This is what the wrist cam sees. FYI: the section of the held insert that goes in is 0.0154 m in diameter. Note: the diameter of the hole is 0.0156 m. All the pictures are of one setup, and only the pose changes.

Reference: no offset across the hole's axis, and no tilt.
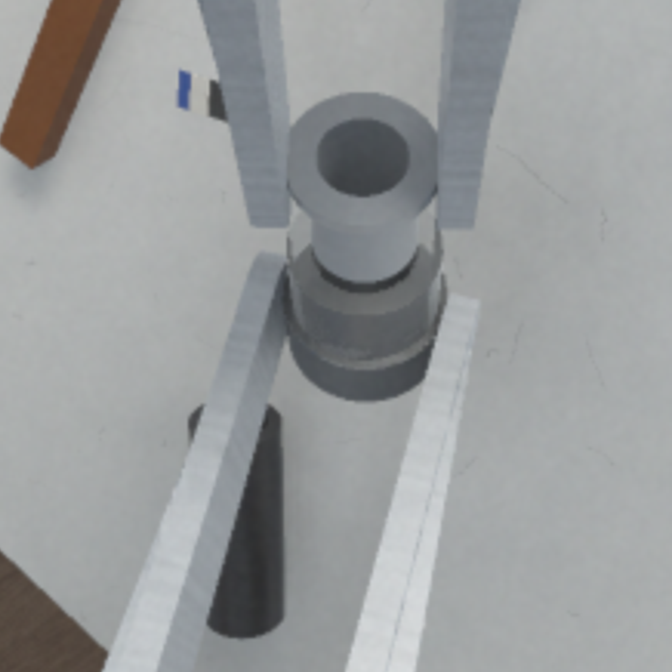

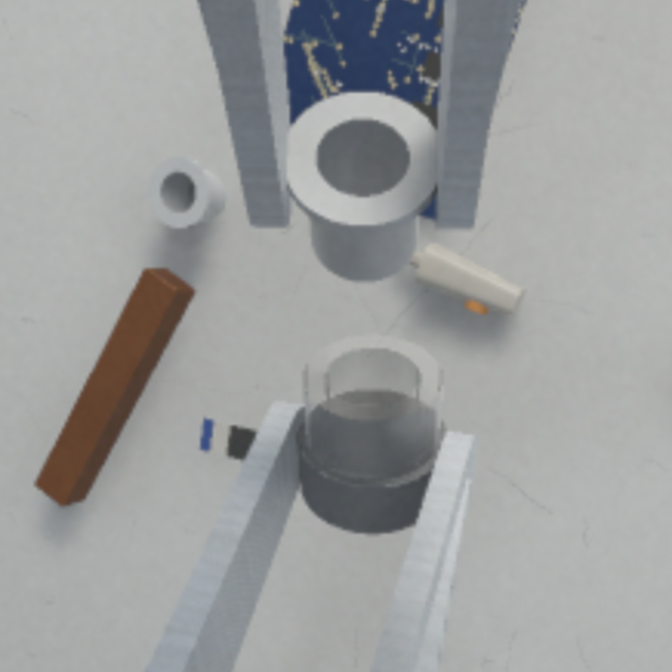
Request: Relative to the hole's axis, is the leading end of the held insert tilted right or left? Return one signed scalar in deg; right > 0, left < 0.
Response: 0
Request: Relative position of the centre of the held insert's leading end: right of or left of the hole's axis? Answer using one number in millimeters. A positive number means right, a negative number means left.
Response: -1
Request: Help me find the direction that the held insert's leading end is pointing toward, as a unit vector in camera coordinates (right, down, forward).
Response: [-0.01, 0.32, 0.95]

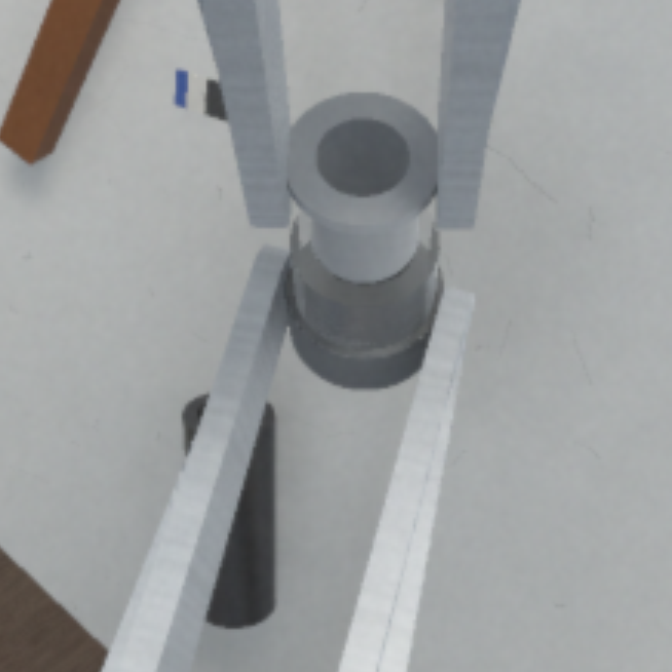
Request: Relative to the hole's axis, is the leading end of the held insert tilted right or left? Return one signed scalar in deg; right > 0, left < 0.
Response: 1
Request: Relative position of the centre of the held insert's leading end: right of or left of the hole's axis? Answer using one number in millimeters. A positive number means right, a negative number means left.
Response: 0
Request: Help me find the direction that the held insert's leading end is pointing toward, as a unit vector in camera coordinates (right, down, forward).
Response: [-0.01, 0.32, 0.95]

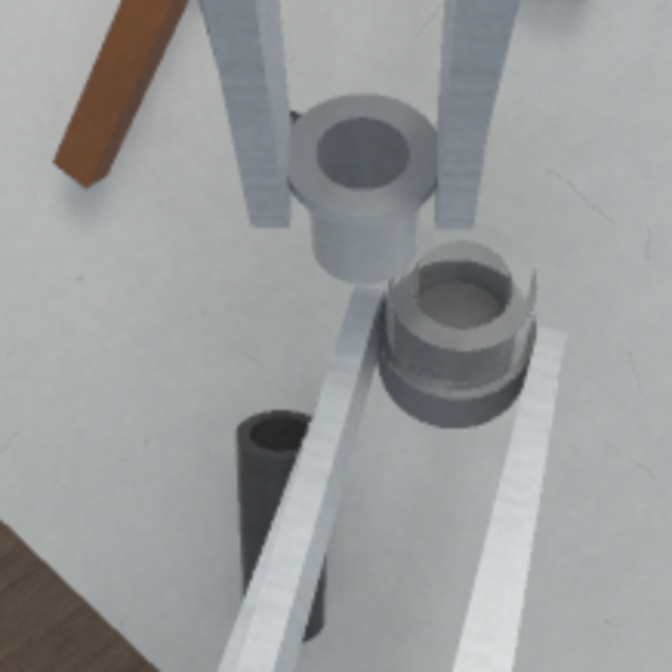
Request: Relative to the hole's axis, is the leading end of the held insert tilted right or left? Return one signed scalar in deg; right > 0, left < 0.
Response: 0
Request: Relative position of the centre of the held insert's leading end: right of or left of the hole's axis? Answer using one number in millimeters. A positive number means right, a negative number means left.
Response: -15
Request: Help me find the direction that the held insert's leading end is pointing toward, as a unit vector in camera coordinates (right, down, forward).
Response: [-0.01, 0.41, 0.91]

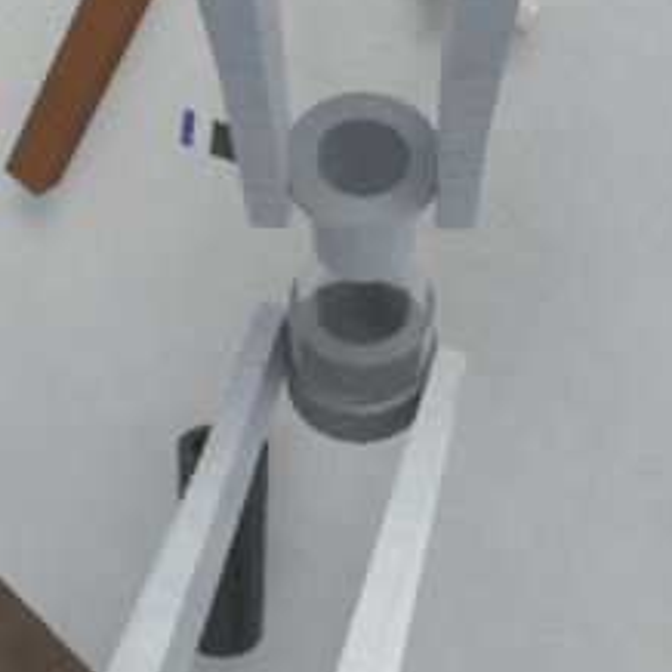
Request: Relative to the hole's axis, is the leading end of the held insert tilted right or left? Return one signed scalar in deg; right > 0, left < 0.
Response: 2
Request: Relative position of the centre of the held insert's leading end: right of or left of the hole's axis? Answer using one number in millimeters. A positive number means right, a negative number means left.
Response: 0
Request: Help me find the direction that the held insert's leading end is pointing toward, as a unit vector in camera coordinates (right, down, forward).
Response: [-0.01, 0.32, 0.95]

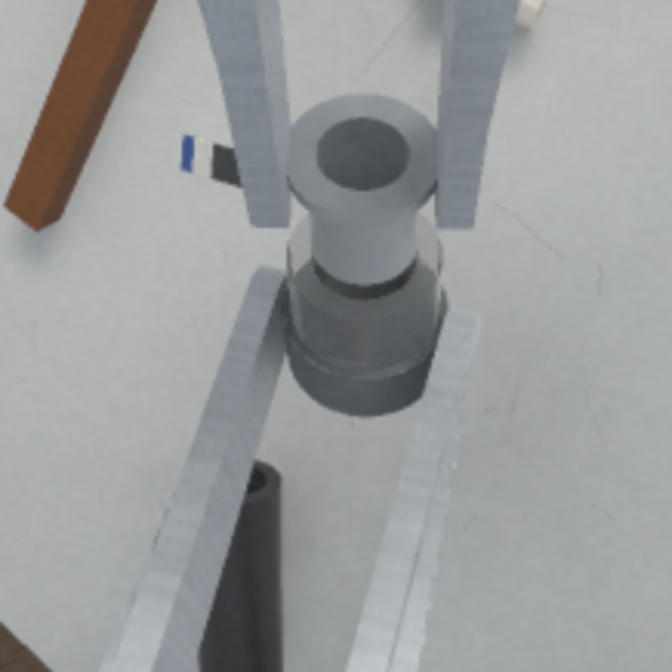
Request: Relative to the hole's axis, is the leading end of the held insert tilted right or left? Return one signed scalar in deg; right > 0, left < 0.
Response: 0
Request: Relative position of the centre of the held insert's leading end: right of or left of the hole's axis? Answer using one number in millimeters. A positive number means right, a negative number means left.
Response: 0
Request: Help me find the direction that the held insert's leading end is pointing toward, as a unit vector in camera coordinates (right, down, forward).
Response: [-0.01, 0.40, 0.92]

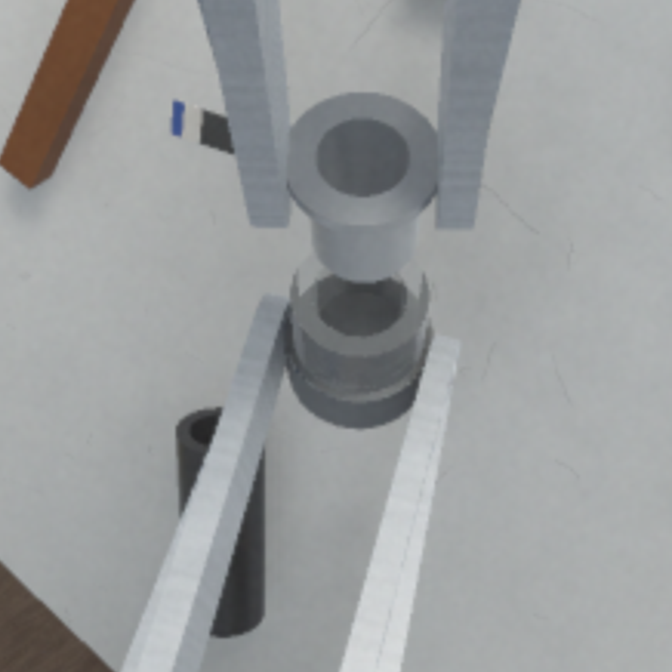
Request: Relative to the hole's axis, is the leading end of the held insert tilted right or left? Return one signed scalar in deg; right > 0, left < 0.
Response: 2
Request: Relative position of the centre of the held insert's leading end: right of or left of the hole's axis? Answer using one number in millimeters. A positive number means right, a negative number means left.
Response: 0
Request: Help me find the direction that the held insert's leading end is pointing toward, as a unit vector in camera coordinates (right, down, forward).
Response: [-0.01, 0.32, 0.95]

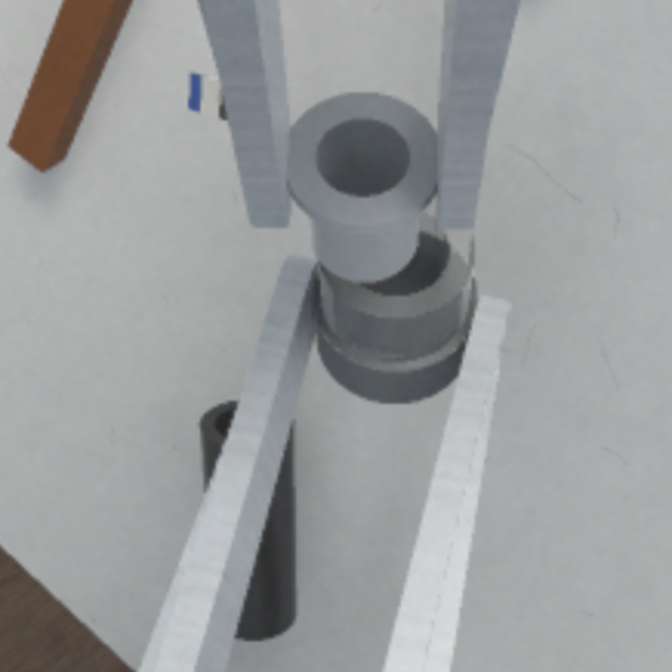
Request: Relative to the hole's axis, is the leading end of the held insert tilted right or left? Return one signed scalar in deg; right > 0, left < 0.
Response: 0
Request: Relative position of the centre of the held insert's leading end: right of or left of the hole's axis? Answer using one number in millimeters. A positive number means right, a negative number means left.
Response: -5
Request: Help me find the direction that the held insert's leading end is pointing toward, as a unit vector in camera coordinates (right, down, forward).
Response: [-0.01, 0.32, 0.95]
